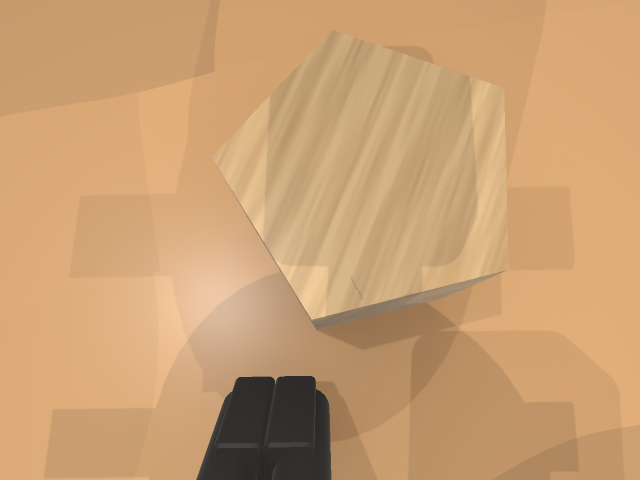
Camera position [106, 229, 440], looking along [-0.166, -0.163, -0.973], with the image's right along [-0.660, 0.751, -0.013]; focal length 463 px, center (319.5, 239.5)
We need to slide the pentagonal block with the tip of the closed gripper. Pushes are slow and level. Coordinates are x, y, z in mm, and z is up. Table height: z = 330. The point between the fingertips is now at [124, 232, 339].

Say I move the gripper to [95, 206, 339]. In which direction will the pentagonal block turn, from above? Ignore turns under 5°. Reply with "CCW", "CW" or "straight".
CW
